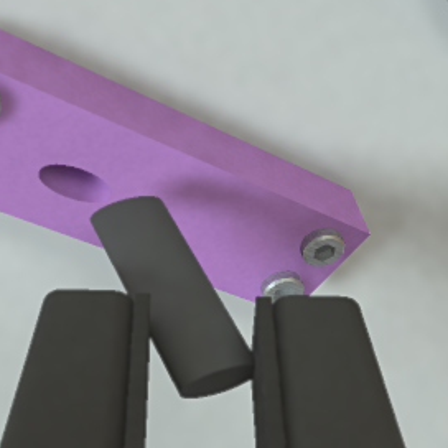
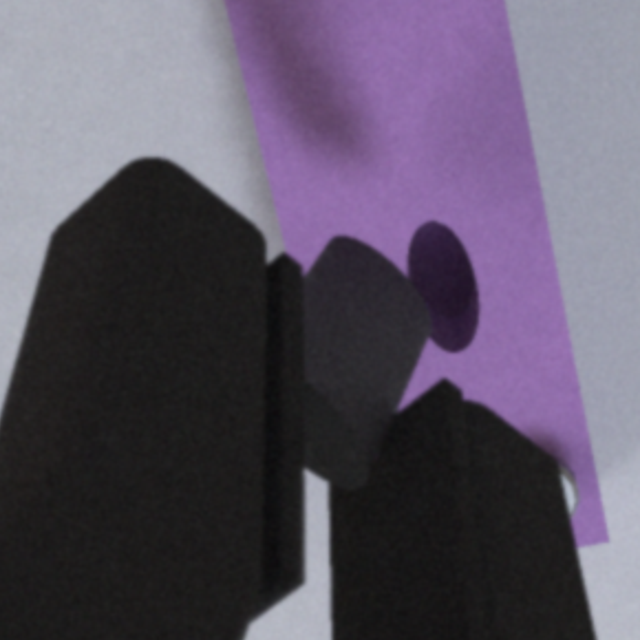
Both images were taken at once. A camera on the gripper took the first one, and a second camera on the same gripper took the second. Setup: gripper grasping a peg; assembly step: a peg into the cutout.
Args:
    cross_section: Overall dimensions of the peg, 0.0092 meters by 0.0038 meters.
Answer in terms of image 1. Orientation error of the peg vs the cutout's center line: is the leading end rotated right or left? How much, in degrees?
11° left
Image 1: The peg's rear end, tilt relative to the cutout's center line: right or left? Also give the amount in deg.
11° right
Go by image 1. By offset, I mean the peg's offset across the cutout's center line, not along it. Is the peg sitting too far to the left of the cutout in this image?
No
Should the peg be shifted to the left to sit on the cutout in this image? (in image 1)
Yes
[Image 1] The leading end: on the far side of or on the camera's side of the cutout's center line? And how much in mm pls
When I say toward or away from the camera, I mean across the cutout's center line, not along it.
0.4 mm to the camera's side
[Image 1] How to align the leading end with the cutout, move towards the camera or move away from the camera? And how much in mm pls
0.4 mm away
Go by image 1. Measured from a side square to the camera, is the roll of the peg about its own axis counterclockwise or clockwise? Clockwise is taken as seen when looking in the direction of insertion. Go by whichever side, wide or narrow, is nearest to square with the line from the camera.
clockwise
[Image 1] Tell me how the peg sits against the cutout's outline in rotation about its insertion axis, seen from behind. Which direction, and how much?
Counterclockwise, 33 degrees
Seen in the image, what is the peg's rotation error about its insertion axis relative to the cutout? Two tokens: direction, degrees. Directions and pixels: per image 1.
anticlockwise 33
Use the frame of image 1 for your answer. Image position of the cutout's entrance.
(75, 183)
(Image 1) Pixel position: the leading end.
(126, 210)
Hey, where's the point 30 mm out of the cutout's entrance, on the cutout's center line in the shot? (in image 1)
(111, 370)
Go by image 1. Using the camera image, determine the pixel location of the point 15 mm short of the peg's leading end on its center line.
(173, 295)
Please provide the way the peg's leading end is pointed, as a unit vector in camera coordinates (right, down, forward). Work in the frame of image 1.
[-0.39, -0.67, 0.63]
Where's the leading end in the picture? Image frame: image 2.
(379, 288)
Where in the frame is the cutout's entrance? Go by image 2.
(443, 287)
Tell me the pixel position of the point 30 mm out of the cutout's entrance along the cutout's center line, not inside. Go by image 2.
(462, 487)
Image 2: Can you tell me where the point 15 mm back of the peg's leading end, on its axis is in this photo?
(343, 353)
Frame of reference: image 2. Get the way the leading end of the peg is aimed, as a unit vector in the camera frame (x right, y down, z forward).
[0.17, -0.27, 0.95]
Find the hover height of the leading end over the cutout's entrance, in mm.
7.0
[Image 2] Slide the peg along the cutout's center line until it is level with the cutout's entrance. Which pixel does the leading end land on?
(378, 250)
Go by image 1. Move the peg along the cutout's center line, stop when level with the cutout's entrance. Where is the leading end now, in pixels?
(117, 172)
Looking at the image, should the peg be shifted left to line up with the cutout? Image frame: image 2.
No
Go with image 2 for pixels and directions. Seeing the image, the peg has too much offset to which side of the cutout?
The left
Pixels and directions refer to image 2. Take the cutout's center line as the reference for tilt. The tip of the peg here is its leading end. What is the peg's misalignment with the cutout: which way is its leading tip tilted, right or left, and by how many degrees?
Right, 8 degrees
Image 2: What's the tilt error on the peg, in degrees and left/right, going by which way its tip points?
8° right
